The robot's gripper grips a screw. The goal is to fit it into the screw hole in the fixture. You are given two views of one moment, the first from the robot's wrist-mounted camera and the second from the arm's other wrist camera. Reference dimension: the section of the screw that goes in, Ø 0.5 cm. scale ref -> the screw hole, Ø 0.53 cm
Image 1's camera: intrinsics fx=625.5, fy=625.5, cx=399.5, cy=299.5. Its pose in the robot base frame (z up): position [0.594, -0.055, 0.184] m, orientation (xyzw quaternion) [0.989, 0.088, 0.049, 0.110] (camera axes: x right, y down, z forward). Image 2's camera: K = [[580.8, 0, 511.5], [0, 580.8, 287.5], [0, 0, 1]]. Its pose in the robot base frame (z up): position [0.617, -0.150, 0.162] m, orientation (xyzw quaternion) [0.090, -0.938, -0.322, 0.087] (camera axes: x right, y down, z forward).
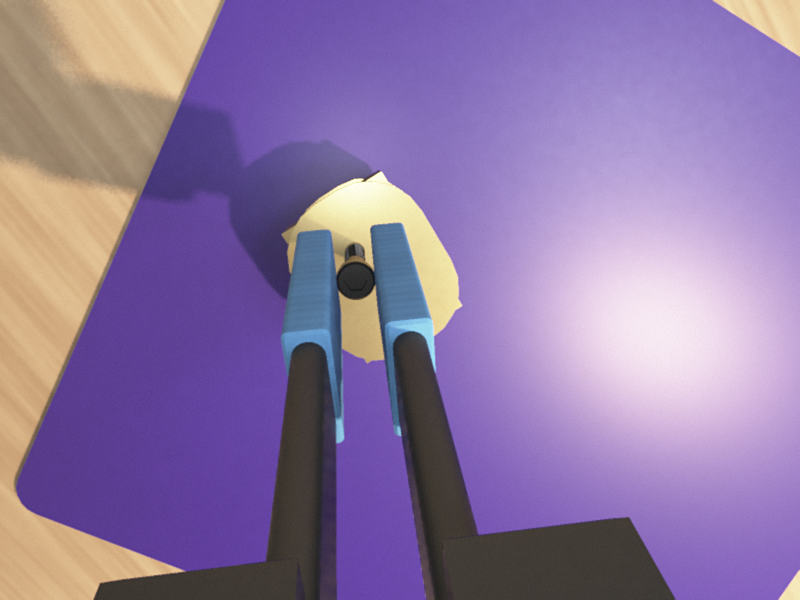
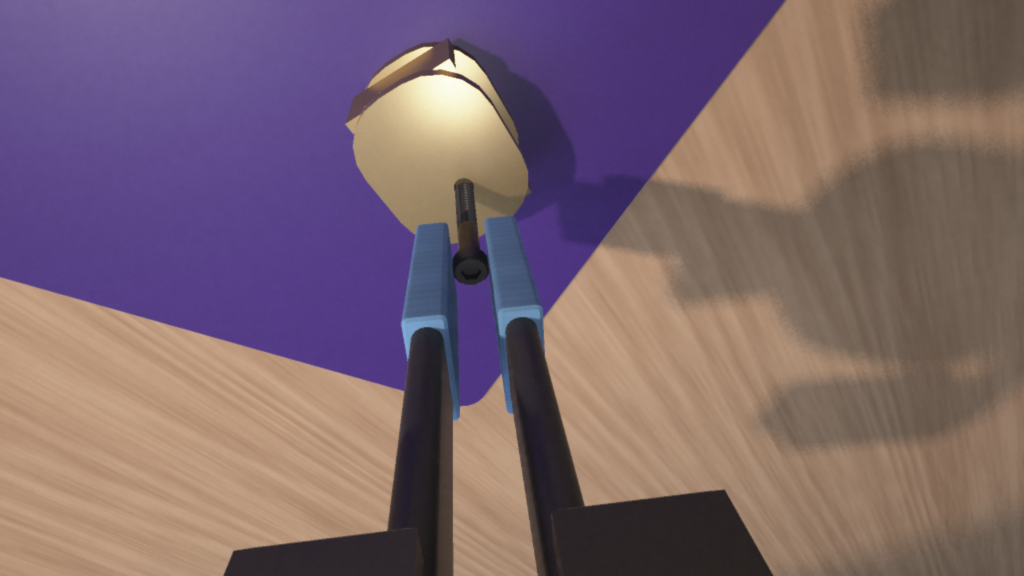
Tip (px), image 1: [354, 253]
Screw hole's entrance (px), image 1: [354, 252]
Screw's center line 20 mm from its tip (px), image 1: [355, 267]
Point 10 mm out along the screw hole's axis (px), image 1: [355, 258]
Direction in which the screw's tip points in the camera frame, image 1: [-0.08, -0.23, 0.97]
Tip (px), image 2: [464, 190]
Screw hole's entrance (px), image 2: [463, 187]
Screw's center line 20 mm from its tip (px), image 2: [467, 232]
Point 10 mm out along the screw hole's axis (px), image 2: [465, 206]
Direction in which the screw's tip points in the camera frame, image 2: [-0.11, -0.62, 0.78]
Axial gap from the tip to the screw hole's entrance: 2 mm
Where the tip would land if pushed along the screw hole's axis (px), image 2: [463, 187]
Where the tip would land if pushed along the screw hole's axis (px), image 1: [354, 252]
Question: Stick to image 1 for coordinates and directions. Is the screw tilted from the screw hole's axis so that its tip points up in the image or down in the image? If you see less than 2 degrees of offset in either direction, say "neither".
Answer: neither
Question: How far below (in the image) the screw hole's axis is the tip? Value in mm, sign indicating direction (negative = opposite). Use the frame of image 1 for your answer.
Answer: 0
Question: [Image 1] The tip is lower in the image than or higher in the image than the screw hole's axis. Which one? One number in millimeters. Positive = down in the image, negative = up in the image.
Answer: 0
